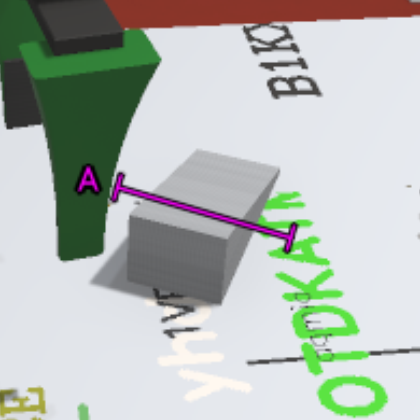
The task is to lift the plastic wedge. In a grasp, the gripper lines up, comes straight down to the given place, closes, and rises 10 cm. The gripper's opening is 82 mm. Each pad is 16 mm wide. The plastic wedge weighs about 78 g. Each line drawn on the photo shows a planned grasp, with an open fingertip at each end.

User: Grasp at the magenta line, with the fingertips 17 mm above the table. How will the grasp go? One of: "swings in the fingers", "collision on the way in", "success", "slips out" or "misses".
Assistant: success
